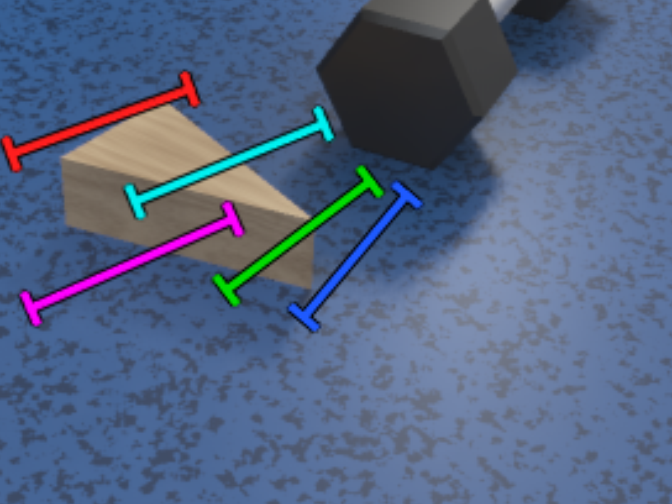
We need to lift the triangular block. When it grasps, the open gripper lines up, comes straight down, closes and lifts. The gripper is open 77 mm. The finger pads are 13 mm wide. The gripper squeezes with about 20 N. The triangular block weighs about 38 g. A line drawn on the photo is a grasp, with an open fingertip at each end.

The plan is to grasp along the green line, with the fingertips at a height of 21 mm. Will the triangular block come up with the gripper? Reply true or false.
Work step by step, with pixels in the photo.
Open fingertips: (226, 290) and (369, 181)
Way in: clear.
The fingers overlap it by 7 mm from their tips.
Width at the pads: 6 mm
Once gripped, the pads press on it about 15° from head-on.
Weight: about 38 g
Center of mass: (177, 190), 53 mm horizontally from the middle of where it's gripped
The pads can hold that.
Answer: true
